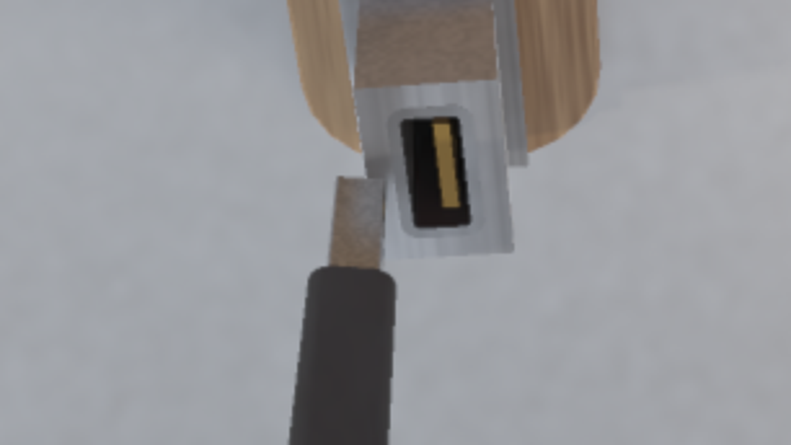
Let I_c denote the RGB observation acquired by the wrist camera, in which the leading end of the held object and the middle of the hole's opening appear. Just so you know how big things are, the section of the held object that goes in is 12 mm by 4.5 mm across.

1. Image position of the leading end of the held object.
(359, 226)
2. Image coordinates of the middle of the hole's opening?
(436, 173)
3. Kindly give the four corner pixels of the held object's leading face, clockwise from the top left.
(335, 173), (387, 177), (382, 276), (333, 273)
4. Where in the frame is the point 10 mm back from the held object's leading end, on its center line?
(352, 318)
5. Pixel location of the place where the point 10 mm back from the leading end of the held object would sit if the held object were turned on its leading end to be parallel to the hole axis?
(354, 316)
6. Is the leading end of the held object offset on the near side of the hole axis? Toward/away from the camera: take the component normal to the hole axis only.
no
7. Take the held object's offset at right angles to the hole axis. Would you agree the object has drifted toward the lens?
No
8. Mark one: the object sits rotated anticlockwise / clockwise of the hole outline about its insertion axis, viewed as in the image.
clockwise
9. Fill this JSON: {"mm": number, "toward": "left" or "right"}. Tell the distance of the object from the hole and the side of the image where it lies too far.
{"mm": 6.7, "toward": "left"}
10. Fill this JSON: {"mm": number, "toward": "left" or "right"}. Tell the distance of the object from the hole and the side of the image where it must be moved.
{"mm": 6.7, "toward": "right"}
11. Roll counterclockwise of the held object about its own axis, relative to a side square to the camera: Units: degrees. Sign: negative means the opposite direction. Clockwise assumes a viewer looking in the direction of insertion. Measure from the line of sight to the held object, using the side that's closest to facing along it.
2
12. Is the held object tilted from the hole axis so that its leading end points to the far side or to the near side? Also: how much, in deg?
1° to the near side
